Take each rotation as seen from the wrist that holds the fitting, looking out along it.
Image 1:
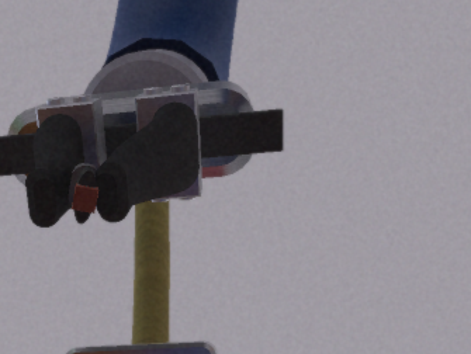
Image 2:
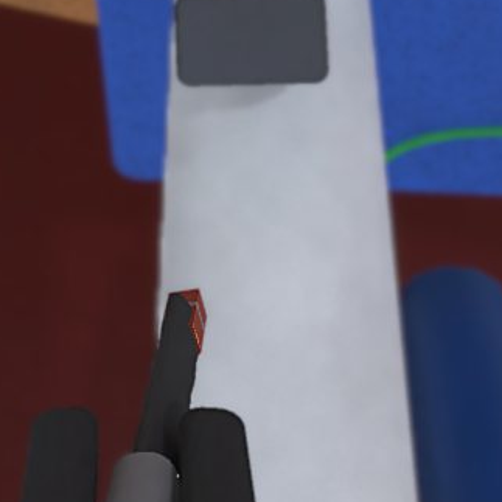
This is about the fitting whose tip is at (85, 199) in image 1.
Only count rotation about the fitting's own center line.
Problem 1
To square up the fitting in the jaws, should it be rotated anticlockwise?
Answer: no
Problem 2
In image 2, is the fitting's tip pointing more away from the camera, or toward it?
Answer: away
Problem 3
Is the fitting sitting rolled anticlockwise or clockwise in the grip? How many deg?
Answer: anticlockwise, 15°
